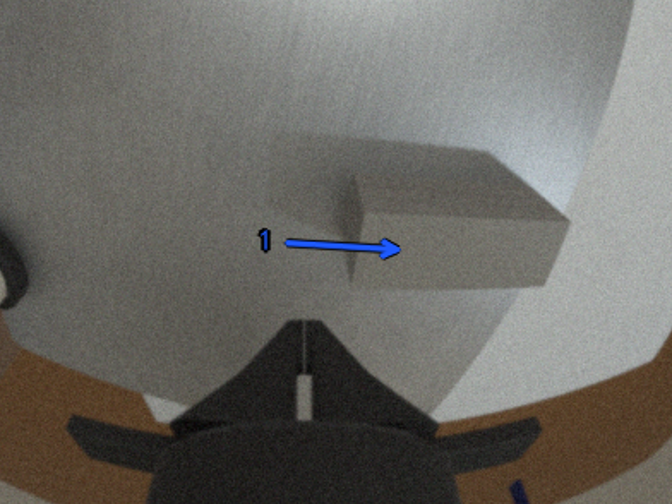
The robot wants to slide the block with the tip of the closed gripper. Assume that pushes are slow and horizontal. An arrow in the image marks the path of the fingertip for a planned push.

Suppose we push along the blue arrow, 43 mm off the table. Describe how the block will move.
It slides along with almost no turn.
